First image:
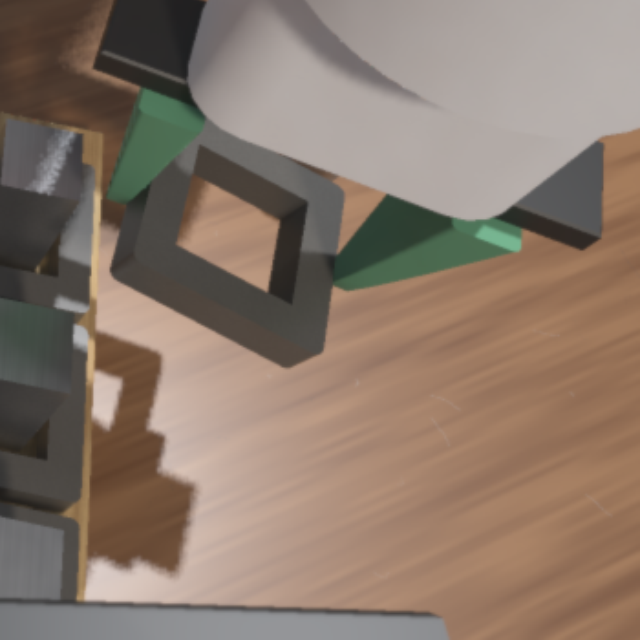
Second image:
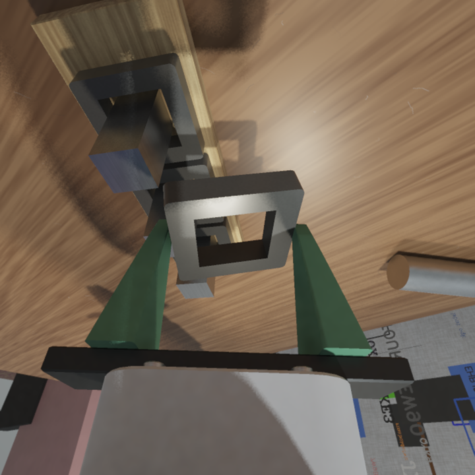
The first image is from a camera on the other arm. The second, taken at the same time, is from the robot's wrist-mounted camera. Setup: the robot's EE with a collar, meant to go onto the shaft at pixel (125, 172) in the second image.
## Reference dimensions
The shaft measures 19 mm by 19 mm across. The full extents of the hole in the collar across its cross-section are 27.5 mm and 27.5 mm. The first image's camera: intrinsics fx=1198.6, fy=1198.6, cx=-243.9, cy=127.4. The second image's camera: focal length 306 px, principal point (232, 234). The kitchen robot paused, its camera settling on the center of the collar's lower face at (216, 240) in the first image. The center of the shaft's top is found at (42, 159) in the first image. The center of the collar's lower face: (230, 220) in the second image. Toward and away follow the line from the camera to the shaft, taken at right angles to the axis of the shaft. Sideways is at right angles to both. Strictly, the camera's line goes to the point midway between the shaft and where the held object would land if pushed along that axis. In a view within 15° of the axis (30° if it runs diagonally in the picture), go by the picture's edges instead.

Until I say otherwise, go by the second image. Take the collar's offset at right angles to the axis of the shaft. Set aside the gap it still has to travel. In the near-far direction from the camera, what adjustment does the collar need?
Move it nearer the camera.

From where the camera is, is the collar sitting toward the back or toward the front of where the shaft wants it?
back

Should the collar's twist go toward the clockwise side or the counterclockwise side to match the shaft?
counterclockwise

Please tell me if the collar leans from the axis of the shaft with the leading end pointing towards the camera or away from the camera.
Away

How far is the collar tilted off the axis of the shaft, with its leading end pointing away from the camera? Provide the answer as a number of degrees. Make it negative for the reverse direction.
5

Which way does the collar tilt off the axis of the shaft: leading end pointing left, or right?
Left

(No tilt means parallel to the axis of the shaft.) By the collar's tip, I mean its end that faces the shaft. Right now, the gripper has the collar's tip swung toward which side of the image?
Left

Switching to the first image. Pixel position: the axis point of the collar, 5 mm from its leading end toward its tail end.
(230, 231)

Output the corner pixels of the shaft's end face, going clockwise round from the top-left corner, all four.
(6, 118), (83, 134), (80, 201), (0, 184)

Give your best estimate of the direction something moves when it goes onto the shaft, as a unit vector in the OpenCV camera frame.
[-0.08, 0.53, 0.85]

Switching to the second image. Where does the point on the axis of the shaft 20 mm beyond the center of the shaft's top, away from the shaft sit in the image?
(110, 212)

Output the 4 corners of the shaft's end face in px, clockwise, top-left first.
(88, 155), (137, 148), (158, 187), (113, 193)

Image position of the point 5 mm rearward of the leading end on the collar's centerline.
(232, 230)

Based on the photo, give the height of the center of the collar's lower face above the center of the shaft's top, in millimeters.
11.9

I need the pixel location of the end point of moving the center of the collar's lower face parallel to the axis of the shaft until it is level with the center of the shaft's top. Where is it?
(231, 198)

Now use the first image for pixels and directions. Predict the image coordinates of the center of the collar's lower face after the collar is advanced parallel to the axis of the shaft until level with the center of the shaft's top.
(195, 263)

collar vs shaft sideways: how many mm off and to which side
41.8 mm, right

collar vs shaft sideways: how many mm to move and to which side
41.8 mm, left
